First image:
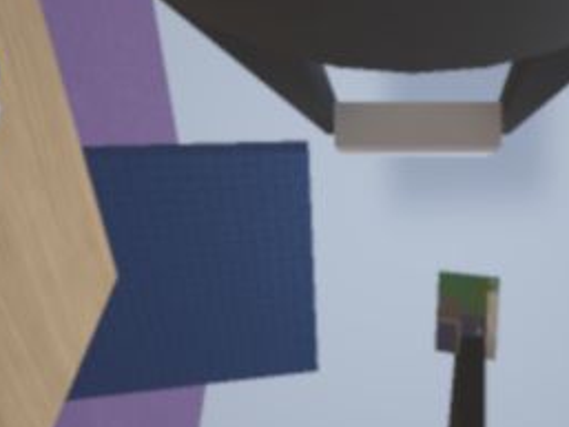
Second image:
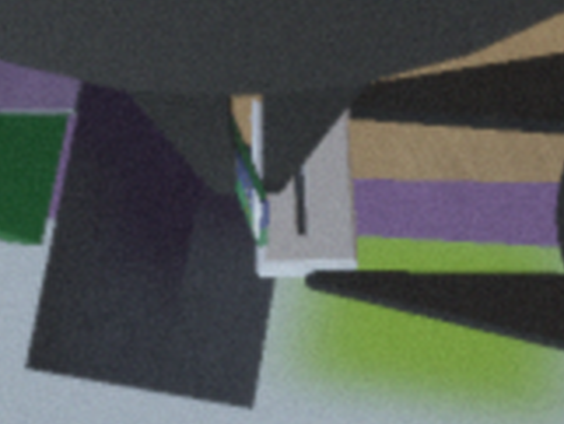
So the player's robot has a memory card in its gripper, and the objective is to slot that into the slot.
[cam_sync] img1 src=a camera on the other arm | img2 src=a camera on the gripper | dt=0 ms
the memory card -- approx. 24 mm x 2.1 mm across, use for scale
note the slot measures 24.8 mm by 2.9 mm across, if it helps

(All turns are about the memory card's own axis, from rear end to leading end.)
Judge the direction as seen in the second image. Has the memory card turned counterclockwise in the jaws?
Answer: yes
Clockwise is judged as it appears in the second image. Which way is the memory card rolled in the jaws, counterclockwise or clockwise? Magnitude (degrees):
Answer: 20° counterclockwise
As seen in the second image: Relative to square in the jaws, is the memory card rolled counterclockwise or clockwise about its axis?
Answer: counterclockwise
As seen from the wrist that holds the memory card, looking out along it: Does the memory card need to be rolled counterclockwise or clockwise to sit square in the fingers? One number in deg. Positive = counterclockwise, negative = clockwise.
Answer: -20
